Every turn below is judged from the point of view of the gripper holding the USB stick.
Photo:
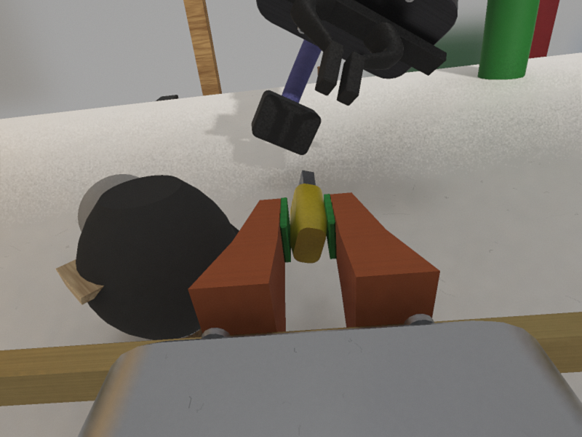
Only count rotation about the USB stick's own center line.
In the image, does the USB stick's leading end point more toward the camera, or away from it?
away
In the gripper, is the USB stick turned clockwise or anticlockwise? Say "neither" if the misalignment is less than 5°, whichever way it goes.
clockwise
